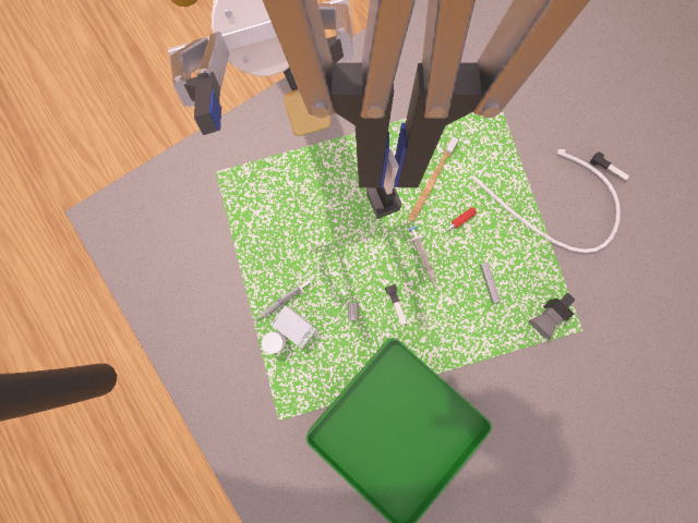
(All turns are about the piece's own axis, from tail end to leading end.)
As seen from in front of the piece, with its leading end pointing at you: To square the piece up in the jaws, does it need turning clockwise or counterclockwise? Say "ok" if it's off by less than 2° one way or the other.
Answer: Counterclockwise
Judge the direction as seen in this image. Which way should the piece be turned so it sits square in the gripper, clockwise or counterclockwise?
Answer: Clockwise
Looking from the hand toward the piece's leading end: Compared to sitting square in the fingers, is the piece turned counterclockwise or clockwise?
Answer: Counterclockwise
